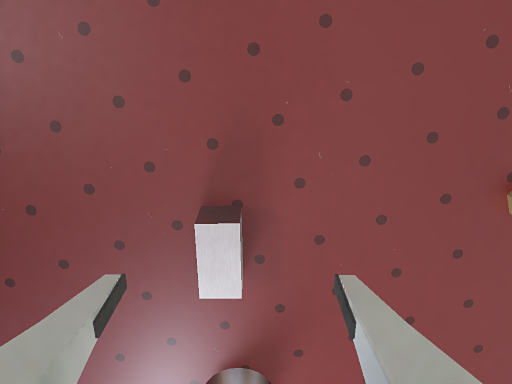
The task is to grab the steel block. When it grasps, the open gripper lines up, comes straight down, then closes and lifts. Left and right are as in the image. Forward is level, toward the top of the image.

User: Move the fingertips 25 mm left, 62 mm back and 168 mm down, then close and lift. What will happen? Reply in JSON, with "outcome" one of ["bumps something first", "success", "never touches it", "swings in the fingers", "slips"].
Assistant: {"outcome": "success"}

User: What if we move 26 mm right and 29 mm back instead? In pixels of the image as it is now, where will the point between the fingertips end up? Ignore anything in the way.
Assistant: (290, 338)

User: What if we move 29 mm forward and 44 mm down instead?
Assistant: (234, 180)

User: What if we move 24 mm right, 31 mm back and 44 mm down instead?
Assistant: (279, 285)

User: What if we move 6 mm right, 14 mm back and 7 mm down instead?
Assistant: (245, 299)
